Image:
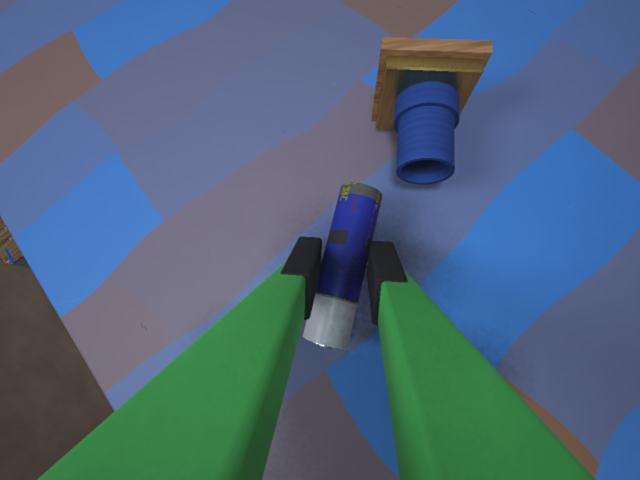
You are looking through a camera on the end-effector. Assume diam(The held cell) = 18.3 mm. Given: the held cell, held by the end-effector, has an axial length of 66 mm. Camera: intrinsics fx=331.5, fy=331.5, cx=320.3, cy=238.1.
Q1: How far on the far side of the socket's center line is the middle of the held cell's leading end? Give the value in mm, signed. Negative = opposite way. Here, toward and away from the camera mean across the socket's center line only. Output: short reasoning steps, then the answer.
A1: Tip at (361, 190), socket at (424, 172)
Gap along the axis ≈ 8.9 mm
Pushed straight in, it lands at (363, 172)
Its miss has a component of 0.5 px to the far side
Scale that way ≈ 1.1 px/mm
Offset = 0.5 / 1.1 = 0.5 mm
Answer: +0.5
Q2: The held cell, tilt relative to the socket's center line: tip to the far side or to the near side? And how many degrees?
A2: 3 degrees to the near side
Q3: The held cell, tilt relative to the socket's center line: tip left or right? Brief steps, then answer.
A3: Tip at (361, 190)
50 mm back along its center line: (333, 305)
If it were straight, that would be at (352, 308)
The difference has a component of 20.0 px left
At about 2.51 px/mm, that's 20.0 / 2.51 = 8.0 mm
Its tail end leans asin(8.0 / 50) = 9° that way, so its tip points right
Answer: Right
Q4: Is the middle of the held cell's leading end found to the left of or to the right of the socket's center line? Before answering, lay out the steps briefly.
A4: Tip at (361, 190), socket at (424, 172)
Gap along the axis ≈ 8.9 mm
Pushed straight in, it lands at (363, 172)
Its miss has a component of 61.6 px left
Scale that way ≈ 2.38 px/mm
Offset = 61.6 / 2.38 = 25.9 mm
Answer: Left
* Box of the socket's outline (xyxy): [401, 160, 448, 182]
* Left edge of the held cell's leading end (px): (341, 187)
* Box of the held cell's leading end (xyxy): [341, 181, 382, 199]
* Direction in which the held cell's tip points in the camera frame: [0.25, -0.95, 0.18]
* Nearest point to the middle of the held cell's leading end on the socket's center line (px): (424, 191)
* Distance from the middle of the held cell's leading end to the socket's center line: 25.9 mm
